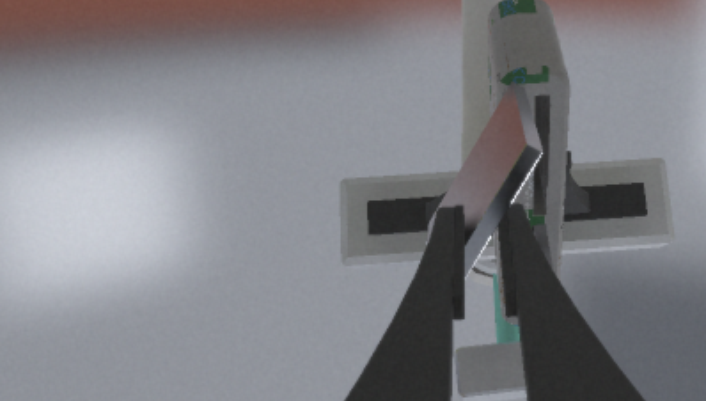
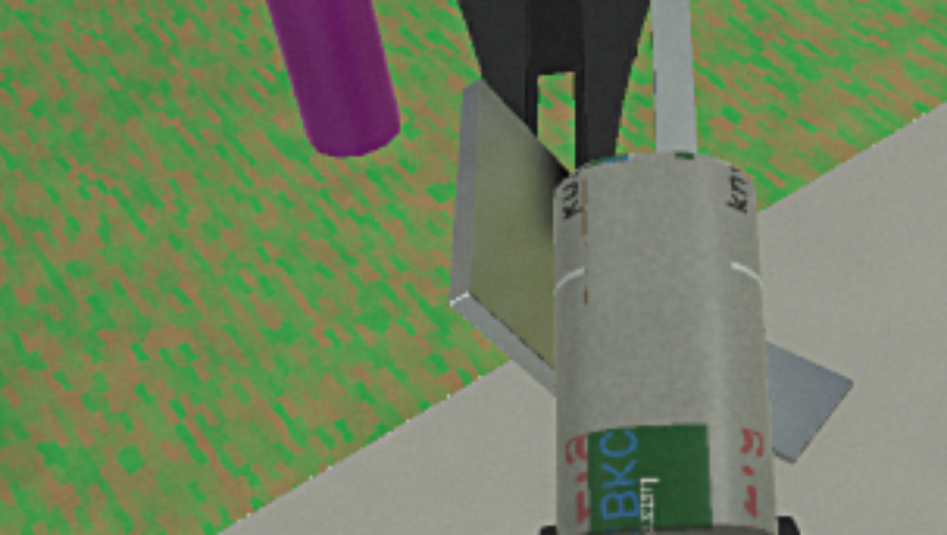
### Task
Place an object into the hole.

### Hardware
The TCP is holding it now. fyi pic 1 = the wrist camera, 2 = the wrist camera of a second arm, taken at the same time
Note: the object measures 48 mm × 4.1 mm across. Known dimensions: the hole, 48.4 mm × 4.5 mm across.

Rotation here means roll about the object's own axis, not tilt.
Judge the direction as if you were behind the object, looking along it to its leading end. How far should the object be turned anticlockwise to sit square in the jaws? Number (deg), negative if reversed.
32

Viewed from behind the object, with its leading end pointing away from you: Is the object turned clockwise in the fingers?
Yes

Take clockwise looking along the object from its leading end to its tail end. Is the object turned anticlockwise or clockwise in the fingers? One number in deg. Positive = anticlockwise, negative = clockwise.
32
